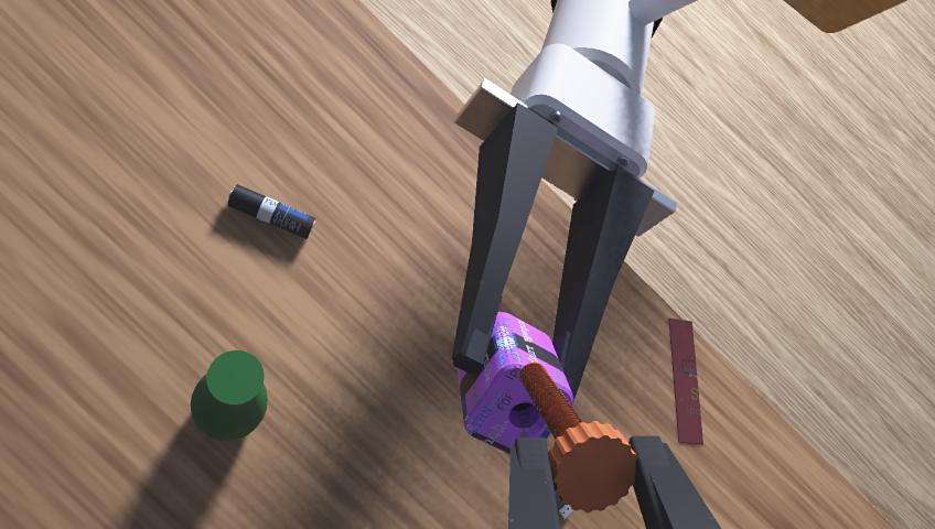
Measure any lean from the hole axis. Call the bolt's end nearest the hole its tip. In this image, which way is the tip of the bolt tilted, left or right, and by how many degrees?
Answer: Left, 8 degrees
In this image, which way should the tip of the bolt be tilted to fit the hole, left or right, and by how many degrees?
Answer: Right, 8 degrees
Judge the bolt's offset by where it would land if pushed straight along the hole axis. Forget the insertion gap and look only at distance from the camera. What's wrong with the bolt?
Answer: Too close to the camera.
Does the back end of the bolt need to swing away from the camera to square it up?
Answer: Yes
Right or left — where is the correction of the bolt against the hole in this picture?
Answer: Left
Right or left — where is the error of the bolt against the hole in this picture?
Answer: Right
